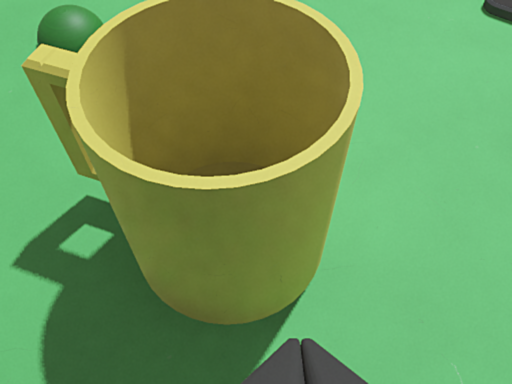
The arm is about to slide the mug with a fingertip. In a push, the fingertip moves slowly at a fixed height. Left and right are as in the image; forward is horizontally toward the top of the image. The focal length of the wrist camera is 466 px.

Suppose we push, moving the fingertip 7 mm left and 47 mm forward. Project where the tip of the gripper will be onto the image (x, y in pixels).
[269, 200]

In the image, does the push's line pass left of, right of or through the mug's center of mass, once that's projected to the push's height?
Right of it

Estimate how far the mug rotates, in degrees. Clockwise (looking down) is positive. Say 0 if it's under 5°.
-7
